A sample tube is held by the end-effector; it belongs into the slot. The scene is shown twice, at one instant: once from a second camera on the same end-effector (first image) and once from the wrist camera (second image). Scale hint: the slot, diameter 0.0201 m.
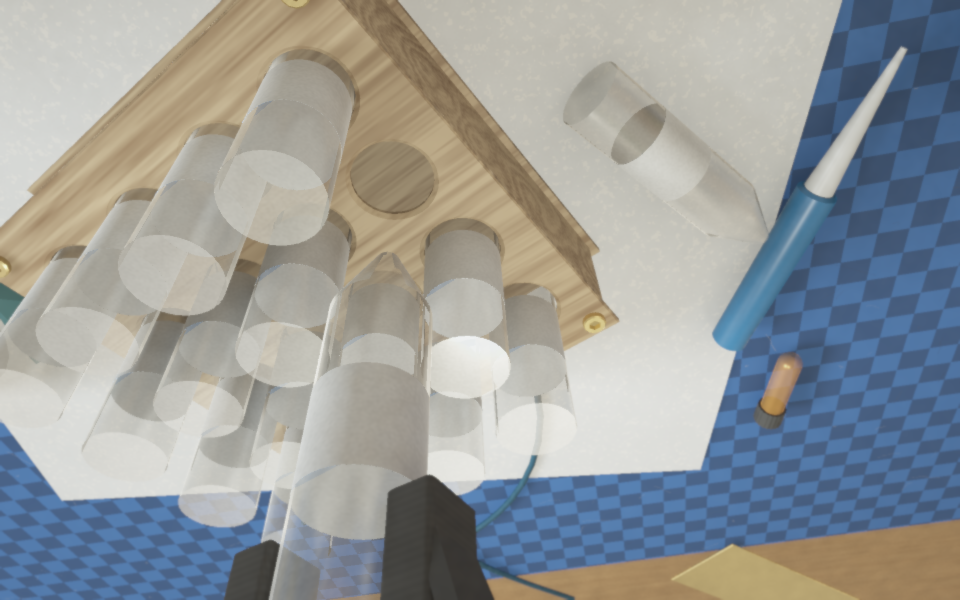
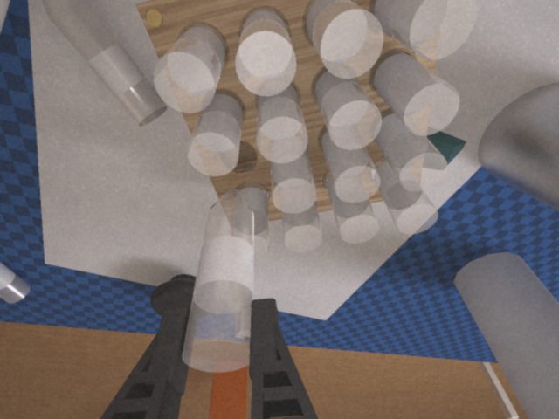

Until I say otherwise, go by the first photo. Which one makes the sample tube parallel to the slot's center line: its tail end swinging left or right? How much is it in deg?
Right, 1 degree
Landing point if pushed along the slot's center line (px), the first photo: [396, 182]
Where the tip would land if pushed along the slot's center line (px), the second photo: [237, 157]
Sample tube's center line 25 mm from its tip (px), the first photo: [377, 347]
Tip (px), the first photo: [388, 261]
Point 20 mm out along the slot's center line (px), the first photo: [386, 229]
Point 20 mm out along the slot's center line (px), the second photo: [236, 179]
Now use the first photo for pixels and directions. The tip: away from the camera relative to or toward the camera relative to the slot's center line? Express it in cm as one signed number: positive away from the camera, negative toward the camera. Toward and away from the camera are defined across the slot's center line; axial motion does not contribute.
0.0
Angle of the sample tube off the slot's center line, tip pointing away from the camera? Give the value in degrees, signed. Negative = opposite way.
-1
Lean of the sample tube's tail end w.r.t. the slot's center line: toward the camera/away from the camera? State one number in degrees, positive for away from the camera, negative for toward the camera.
1
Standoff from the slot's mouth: 3.1 cm
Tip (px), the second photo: [233, 192]
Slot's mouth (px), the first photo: [392, 181]
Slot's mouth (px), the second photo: [238, 158]
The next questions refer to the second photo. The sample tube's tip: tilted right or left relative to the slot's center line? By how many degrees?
Left, 1 degree
